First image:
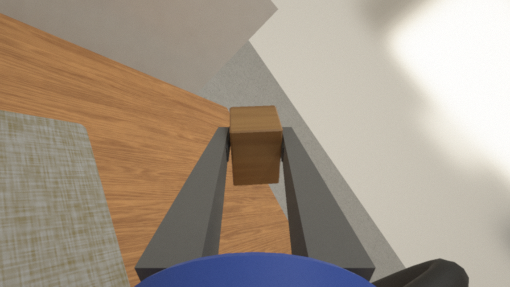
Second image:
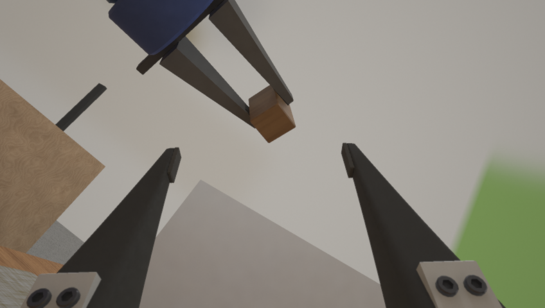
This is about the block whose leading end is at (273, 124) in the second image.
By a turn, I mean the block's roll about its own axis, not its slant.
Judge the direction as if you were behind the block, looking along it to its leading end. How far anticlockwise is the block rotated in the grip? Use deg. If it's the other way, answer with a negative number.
4.6
